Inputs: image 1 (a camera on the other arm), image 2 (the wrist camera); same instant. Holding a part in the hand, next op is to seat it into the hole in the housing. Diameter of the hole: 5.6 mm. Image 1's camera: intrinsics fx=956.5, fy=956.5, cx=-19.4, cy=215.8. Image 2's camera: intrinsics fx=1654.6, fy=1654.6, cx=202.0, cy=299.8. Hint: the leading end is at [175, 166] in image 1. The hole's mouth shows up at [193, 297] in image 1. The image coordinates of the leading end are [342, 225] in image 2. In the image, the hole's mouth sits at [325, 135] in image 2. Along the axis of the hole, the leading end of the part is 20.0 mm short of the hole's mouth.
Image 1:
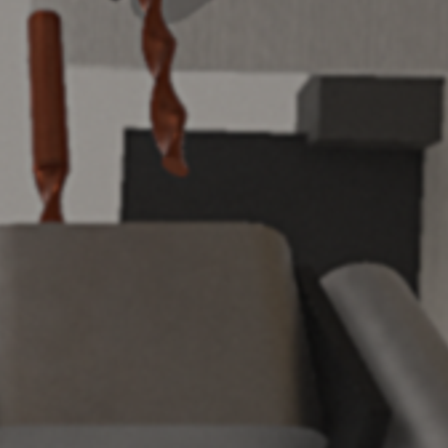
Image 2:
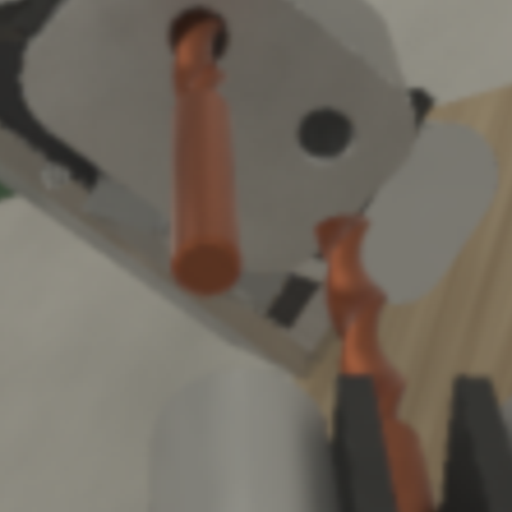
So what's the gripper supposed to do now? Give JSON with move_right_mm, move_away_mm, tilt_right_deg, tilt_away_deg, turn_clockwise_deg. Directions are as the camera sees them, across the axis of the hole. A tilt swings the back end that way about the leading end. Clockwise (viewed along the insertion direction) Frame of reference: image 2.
{"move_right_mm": 0.0, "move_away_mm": 0.1, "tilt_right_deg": 0, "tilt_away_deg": 0, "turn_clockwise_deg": 0}
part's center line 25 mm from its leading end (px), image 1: [157, 30]
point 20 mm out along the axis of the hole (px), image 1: [175, 166]
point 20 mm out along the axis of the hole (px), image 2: [342, 226]
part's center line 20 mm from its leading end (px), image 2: [364, 340]
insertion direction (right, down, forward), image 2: [-0.01, -0.50, 0.86]
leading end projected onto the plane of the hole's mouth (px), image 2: [325, 135]
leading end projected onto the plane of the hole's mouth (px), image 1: [193, 297]
